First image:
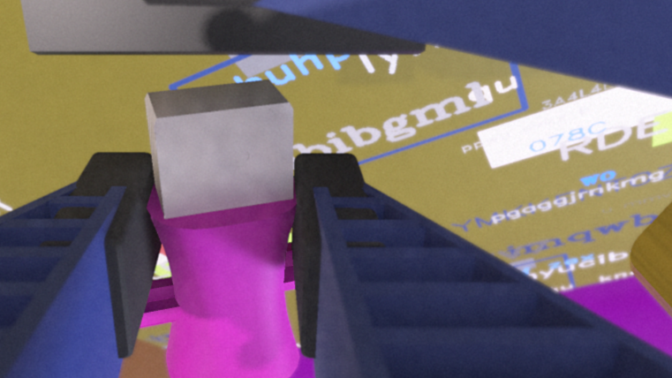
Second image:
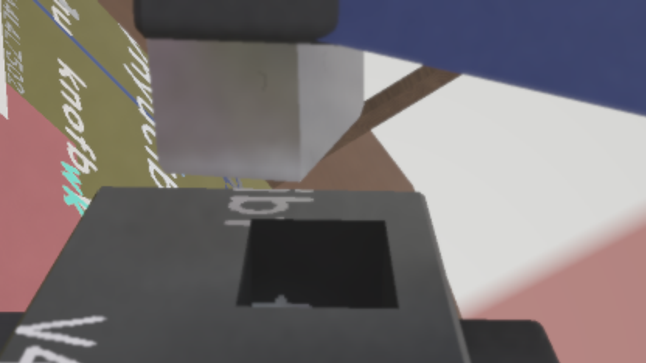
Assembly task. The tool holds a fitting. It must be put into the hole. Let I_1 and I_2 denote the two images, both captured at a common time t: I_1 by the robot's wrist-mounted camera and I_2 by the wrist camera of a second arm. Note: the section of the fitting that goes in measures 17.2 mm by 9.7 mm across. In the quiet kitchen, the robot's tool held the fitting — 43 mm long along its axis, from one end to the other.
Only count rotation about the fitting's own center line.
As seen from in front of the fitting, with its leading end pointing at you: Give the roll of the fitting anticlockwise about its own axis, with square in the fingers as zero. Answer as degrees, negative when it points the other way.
15
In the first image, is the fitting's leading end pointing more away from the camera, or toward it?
toward
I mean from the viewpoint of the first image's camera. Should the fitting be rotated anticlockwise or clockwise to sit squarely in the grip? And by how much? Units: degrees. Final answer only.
clockwise, 15°
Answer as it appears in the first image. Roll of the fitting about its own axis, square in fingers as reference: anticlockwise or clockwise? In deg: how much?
anticlockwise, 15°
